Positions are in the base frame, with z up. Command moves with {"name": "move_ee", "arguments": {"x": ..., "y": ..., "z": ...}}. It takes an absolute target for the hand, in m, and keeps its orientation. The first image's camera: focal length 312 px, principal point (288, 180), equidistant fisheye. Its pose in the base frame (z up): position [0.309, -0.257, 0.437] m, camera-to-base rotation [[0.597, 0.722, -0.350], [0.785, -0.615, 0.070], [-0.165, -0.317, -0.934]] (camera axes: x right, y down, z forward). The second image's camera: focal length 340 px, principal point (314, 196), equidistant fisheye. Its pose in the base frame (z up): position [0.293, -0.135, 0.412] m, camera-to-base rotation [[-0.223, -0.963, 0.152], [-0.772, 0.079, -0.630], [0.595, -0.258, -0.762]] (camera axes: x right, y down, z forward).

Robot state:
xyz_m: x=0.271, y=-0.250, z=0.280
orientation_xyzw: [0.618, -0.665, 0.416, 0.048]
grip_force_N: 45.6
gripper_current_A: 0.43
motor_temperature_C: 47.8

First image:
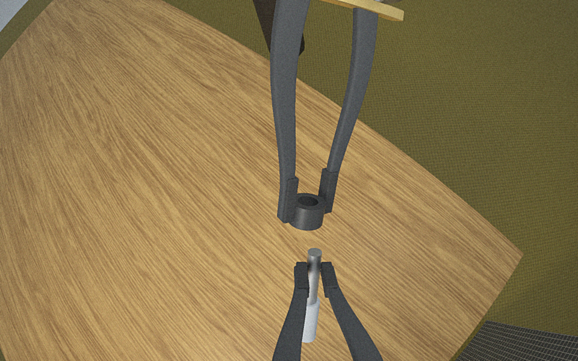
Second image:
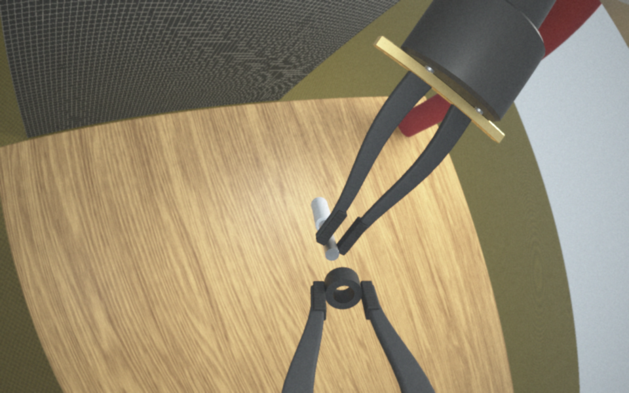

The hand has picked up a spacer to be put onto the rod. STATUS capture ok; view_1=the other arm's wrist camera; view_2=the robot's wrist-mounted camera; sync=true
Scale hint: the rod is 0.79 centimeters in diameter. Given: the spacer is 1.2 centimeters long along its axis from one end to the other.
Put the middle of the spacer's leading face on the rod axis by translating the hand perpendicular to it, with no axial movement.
{"name": "move_ee", "arguments": {"x": 0.277, "y": -0.247, "z": 0.282}}
